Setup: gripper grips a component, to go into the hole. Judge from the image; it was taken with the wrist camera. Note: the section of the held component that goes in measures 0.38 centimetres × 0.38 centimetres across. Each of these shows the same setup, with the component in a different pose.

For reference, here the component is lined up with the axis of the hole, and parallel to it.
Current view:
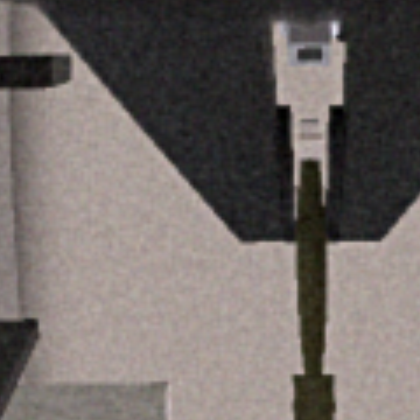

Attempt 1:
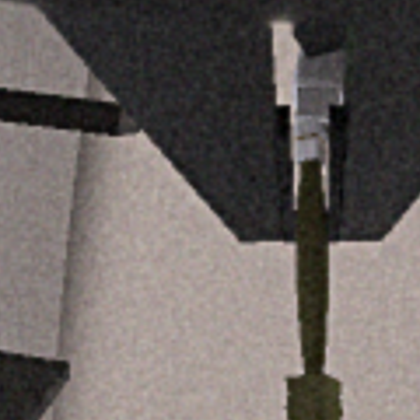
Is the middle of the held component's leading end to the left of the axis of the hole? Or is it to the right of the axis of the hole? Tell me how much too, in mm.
1.2 mm left
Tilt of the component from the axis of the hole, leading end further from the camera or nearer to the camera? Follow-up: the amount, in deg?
4 degrees nearer
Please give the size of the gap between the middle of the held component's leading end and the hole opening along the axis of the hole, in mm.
1.3

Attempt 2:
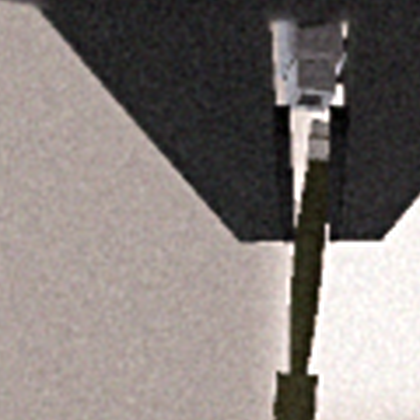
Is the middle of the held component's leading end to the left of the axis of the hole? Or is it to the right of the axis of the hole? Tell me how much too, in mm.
1.8 mm right
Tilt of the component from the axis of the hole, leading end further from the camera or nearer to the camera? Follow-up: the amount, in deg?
0 degrees
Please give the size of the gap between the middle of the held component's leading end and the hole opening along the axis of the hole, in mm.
5.7

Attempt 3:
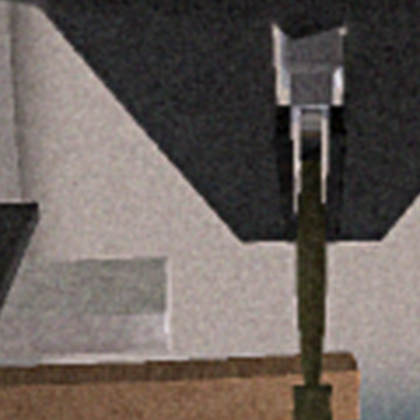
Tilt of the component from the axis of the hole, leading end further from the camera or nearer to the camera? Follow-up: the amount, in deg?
11 degrees nearer
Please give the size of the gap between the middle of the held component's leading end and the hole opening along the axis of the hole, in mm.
1.7
